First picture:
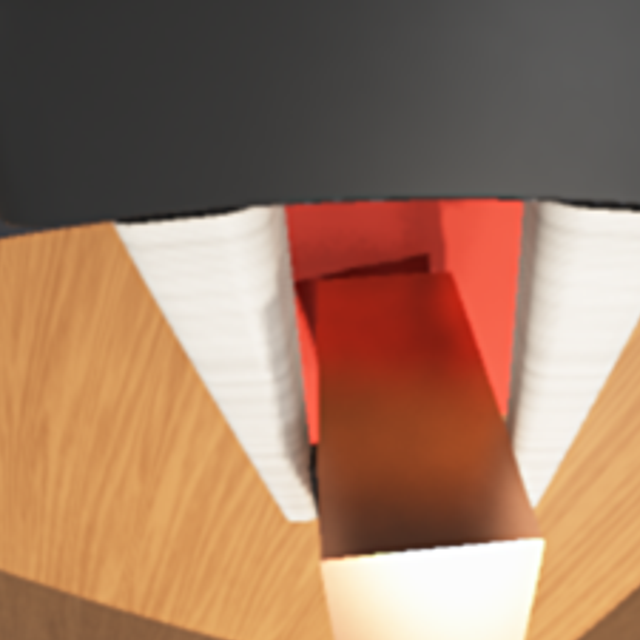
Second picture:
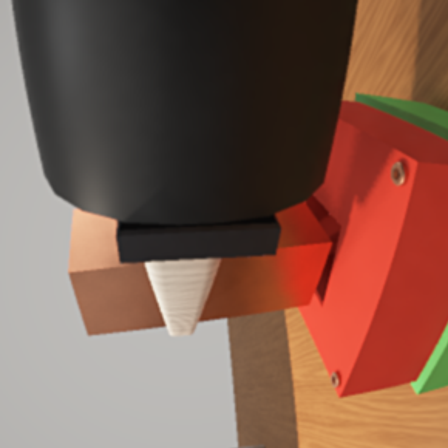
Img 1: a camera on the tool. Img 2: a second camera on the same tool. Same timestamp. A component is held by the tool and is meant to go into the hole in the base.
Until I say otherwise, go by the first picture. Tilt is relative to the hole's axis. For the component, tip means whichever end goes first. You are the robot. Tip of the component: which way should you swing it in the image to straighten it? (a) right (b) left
a
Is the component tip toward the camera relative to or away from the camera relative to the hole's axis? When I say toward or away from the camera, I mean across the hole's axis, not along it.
toward
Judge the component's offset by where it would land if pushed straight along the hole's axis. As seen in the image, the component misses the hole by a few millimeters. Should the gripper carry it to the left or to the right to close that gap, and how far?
To the left, 3 mm
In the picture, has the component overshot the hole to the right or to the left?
It has overshot to the right.
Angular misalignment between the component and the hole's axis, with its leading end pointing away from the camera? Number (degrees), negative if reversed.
1
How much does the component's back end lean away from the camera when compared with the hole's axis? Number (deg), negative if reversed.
-1
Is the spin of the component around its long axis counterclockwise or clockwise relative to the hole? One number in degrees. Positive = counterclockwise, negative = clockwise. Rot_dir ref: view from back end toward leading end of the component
-11
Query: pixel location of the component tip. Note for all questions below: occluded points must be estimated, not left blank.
(386, 332)
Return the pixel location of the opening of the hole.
(374, 326)
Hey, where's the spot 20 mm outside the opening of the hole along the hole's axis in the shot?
(372, 367)
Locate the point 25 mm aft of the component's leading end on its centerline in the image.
(395, 387)
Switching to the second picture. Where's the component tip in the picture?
(303, 247)
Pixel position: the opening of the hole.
(314, 244)
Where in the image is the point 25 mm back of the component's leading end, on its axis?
(247, 253)
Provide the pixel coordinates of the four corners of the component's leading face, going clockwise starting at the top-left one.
(295, 189), (332, 242), (309, 305), (281, 250)
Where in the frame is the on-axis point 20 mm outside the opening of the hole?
(271, 246)
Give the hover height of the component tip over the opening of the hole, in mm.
7
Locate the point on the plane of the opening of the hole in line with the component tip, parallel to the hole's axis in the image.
(318, 246)
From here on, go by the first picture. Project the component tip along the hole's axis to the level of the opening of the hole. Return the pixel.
(387, 319)
